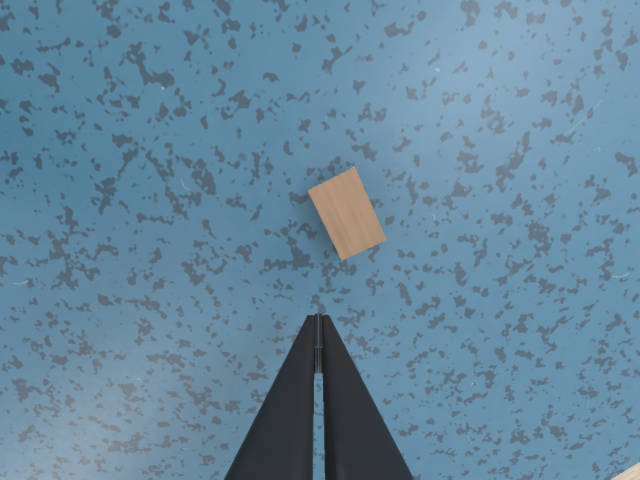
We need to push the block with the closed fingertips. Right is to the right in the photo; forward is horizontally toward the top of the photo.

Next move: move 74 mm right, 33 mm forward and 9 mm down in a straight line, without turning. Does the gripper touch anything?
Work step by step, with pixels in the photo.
Path of the gripper's tip: (318, 325) to (474, 252)
Height above the table: 31 mm to 23 mm
Nothing is in the way.
Answer: No
